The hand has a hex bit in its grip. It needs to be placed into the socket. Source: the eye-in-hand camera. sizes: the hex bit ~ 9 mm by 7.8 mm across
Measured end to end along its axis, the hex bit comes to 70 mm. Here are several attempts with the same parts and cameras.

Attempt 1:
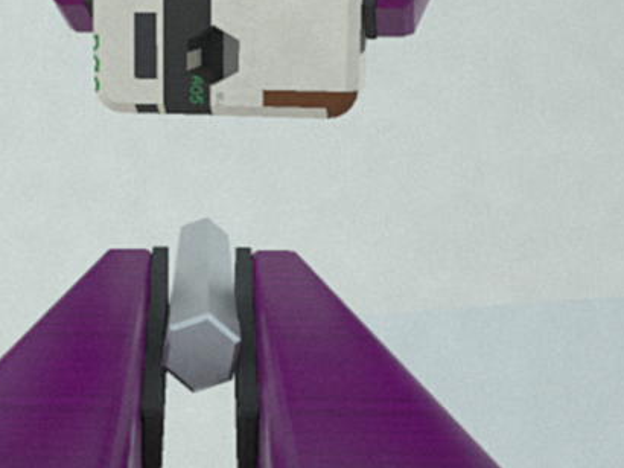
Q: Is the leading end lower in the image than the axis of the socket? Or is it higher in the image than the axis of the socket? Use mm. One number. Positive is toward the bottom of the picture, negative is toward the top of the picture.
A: 30.4

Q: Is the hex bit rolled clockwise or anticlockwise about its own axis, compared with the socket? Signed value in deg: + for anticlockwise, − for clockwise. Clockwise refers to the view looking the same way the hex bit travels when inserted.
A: -10

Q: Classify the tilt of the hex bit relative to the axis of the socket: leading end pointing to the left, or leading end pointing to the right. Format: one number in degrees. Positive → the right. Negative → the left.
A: -11

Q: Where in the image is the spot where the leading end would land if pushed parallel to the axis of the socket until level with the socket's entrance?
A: [203, 242]

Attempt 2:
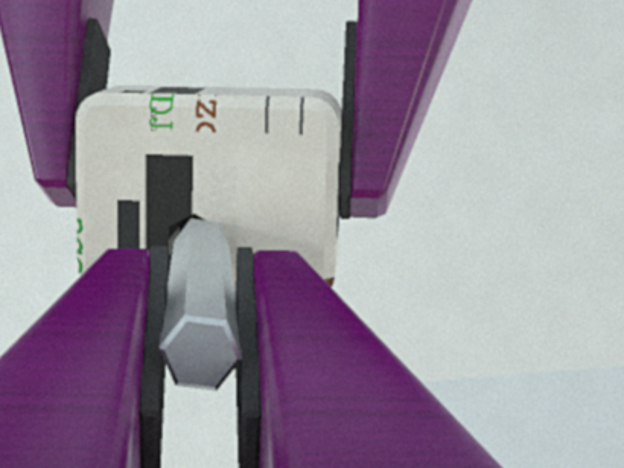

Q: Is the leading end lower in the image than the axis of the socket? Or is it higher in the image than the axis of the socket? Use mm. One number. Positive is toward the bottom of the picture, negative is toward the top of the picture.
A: -0.1

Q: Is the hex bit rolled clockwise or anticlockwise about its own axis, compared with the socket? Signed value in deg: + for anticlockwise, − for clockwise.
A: 23

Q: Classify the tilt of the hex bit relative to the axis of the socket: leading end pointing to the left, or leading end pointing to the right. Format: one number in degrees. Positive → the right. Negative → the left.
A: -8

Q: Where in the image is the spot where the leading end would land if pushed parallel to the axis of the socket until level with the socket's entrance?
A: [203, 241]

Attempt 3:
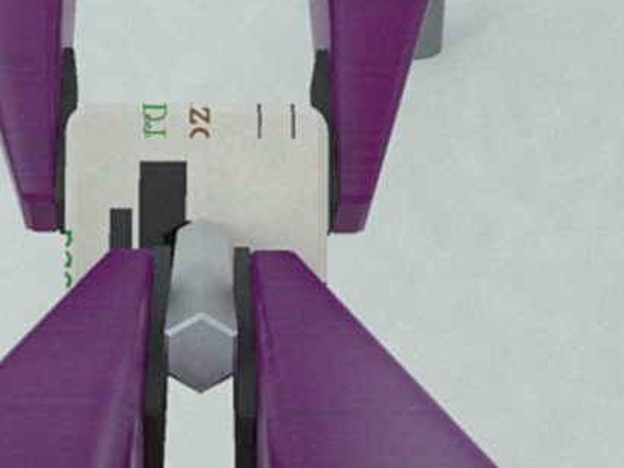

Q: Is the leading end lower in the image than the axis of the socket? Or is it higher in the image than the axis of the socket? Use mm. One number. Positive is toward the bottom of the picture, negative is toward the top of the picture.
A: -1.0

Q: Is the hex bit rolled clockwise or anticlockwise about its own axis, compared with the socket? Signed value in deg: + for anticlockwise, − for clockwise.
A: 0

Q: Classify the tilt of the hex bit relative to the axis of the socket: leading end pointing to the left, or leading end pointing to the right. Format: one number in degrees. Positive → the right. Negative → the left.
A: 2

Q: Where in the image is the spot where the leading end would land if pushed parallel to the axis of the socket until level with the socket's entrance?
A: [201, 243]

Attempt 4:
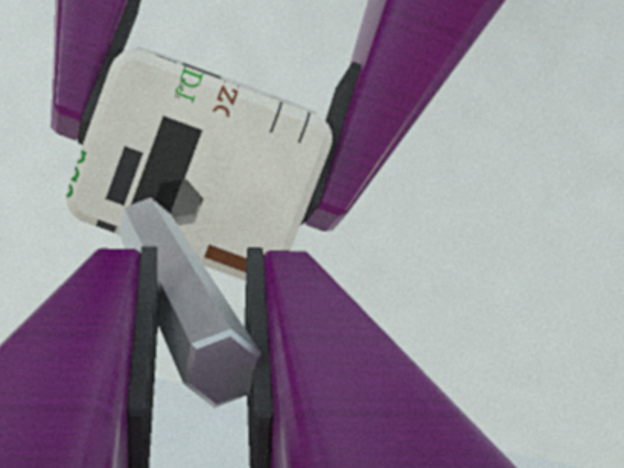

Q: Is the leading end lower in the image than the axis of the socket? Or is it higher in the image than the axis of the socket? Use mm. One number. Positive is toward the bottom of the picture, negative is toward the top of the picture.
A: -1.2

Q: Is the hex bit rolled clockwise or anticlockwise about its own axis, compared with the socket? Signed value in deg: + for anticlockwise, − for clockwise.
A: 9

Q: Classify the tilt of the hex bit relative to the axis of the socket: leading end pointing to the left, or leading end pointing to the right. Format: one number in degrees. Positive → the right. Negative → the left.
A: -10

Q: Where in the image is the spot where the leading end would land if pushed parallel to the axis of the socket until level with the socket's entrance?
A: [153, 196]
